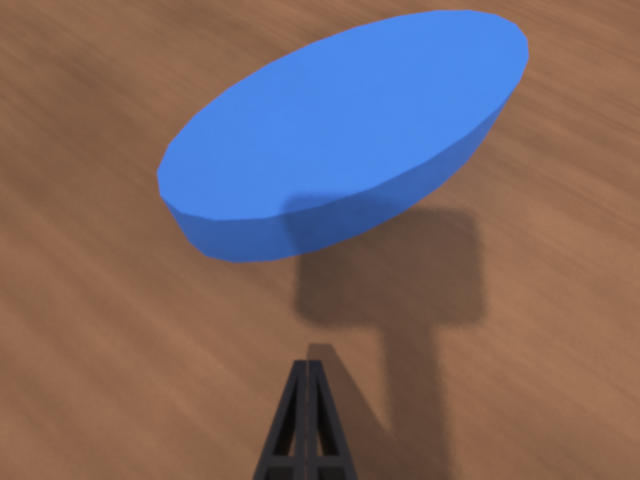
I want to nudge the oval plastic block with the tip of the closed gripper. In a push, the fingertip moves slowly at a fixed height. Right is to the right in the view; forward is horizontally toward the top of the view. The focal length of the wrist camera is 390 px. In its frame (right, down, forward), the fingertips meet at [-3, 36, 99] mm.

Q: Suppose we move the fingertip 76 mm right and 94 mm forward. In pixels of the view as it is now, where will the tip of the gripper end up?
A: [519, 110]

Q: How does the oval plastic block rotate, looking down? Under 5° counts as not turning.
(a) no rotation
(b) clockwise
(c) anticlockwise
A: a
